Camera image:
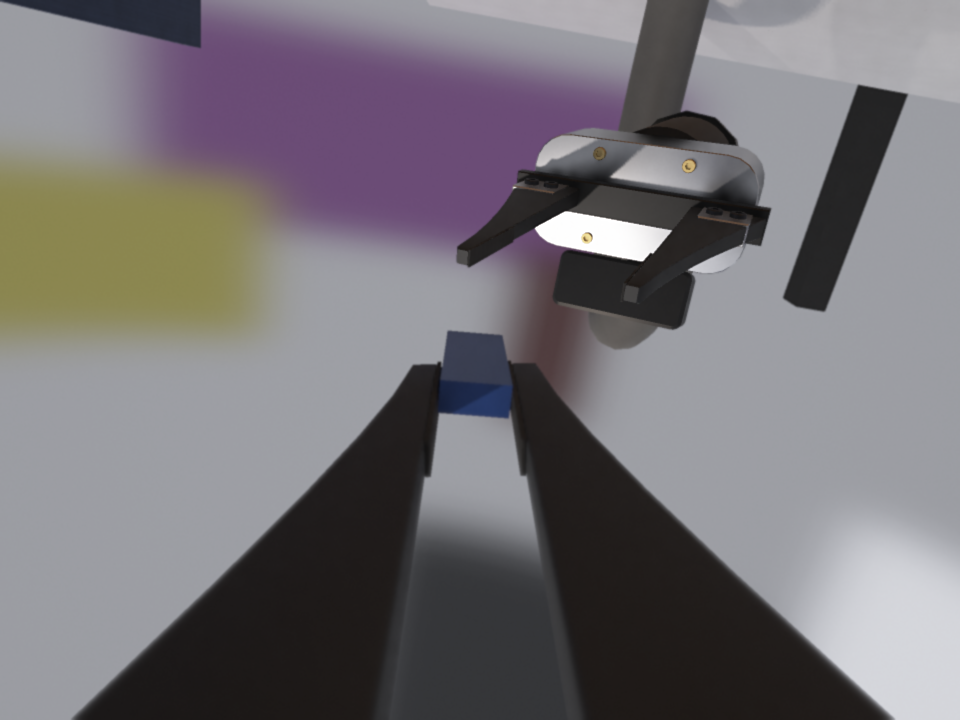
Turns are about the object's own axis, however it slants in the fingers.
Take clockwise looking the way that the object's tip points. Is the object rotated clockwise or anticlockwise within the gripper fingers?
Clockwise
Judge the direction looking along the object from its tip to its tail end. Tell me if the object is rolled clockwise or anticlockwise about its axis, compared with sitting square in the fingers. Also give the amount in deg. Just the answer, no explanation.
Anticlockwise, 6 degrees
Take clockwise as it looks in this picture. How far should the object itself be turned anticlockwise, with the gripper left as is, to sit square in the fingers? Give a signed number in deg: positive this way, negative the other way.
6
